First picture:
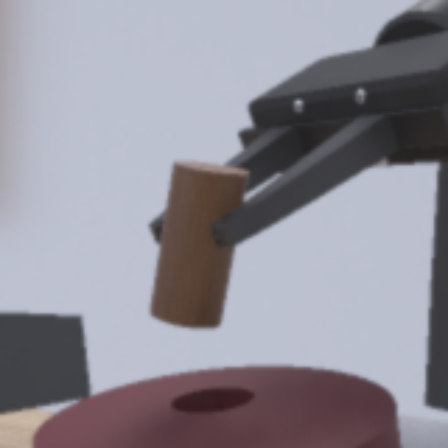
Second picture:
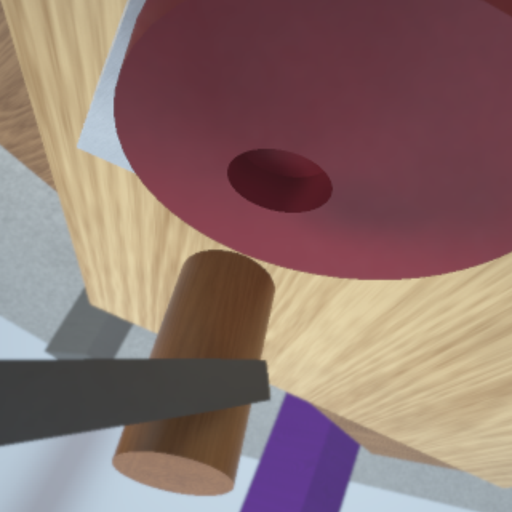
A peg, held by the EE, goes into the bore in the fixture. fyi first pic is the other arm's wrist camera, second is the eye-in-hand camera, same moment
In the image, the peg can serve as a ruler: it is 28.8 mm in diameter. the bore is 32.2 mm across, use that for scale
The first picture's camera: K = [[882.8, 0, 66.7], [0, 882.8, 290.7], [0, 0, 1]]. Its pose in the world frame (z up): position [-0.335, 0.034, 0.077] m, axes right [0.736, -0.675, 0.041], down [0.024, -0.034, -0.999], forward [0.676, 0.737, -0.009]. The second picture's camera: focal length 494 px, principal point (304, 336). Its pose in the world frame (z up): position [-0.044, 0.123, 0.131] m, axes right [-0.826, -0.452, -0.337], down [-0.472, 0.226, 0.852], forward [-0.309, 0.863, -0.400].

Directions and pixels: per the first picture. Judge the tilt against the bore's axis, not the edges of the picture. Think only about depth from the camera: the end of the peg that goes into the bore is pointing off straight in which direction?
Away from the camera

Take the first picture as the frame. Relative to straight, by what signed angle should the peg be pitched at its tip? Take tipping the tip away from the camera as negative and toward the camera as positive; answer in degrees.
+4.9°

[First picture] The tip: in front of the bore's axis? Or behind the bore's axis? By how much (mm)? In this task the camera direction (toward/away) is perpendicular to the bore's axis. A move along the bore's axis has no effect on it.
Behind, 13.1 mm

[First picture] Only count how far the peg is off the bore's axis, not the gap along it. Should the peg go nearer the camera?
Yes

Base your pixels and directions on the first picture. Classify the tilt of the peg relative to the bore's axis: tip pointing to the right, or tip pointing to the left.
Left

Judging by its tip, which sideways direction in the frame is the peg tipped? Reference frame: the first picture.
Left

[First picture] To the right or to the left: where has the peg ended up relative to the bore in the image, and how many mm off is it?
To the left, 6.0 mm

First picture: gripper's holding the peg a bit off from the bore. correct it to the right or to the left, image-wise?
to the right
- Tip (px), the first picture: (185, 317)
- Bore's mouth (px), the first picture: (212, 399)
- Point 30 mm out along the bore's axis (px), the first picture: (201, 324)
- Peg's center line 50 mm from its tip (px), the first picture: (206, 192)
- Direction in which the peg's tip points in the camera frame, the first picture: [-0.13, 0.96, 0.26]
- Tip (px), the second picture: (228, 283)
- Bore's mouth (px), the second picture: (279, 183)
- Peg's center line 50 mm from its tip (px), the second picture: (184, 437)
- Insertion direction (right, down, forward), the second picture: [0.14, -0.95, 0.29]
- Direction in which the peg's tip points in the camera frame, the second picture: [0.13, -0.81, 0.57]
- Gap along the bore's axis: 30.8 mm
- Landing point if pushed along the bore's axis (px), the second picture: (246, 195)
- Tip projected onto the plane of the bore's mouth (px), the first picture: (195, 392)
